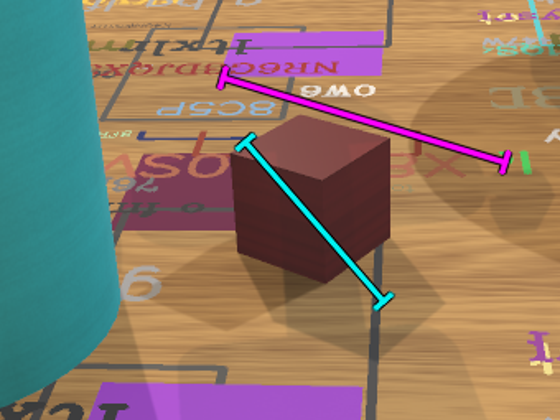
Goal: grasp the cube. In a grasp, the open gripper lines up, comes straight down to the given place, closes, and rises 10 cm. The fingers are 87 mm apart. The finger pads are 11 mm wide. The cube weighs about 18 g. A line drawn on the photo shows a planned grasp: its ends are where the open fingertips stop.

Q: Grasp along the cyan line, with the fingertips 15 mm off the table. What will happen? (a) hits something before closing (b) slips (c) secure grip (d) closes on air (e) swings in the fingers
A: c
